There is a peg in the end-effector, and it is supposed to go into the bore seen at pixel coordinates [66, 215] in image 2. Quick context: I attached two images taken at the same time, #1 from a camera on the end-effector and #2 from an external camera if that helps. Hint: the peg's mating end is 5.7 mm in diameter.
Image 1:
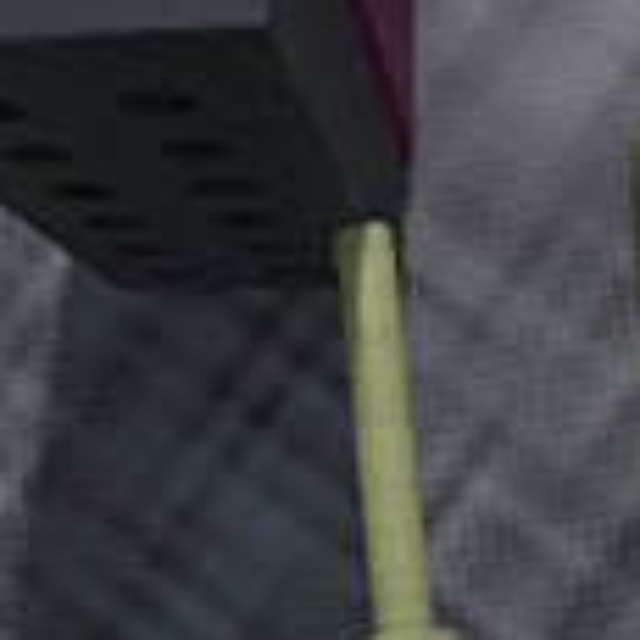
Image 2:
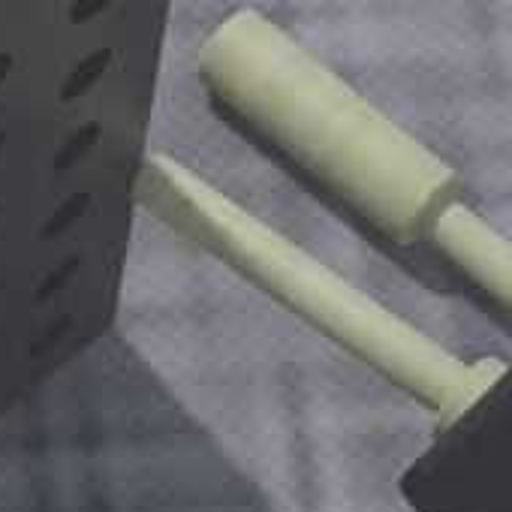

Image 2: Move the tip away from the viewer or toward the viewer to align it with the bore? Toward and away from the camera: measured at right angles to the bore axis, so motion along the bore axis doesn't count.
toward

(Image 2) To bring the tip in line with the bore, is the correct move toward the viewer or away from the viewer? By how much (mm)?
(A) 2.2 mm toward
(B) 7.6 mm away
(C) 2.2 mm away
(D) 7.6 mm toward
D

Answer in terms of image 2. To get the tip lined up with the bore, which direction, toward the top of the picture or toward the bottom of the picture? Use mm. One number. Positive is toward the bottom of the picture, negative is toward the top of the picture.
8.6

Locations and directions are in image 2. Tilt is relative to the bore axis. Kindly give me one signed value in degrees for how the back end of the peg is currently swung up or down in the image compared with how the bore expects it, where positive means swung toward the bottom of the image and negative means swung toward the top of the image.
-8°

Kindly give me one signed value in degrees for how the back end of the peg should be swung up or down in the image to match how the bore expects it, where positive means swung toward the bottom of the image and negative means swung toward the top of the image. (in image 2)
+8°

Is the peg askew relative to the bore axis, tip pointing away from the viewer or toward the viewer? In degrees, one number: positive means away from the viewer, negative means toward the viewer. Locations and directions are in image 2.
2

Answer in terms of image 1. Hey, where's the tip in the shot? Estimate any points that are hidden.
(363, 229)

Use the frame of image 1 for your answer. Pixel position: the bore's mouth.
(250, 219)

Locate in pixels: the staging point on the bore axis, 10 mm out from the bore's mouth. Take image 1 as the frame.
(248, 318)

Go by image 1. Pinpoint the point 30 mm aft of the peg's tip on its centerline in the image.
(393, 523)

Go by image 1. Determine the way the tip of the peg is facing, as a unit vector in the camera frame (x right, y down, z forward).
[-0.11, -0.98, 0.17]

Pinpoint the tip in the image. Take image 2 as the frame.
(144, 174)

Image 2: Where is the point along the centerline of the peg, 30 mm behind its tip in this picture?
(371, 334)

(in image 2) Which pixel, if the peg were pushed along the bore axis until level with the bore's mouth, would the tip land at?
(141, 171)

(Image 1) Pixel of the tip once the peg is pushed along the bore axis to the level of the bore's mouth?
(363, 225)

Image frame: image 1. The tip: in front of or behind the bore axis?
behind

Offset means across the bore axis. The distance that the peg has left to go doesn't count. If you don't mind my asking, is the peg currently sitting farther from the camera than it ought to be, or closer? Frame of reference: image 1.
farther

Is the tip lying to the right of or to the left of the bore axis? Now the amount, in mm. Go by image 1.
right, 11.3 mm

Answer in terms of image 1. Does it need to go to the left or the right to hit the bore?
left
